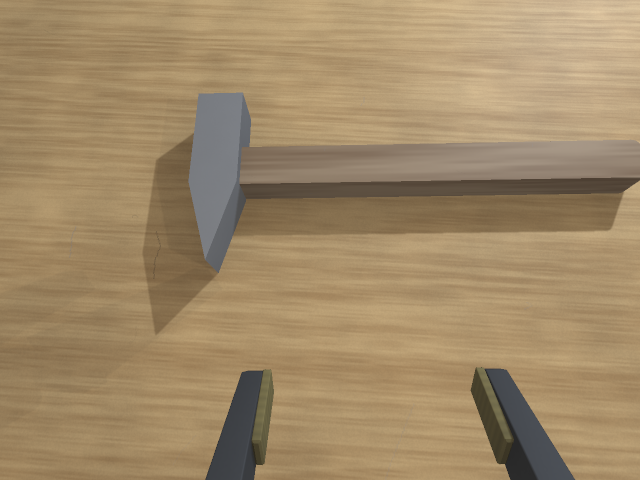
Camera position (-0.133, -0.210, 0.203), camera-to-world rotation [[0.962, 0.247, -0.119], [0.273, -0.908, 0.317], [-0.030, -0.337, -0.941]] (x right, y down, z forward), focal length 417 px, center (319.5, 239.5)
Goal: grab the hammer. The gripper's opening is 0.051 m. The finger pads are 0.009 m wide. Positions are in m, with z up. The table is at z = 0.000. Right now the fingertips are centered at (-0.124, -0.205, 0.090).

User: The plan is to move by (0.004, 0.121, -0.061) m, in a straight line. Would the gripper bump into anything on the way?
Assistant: No
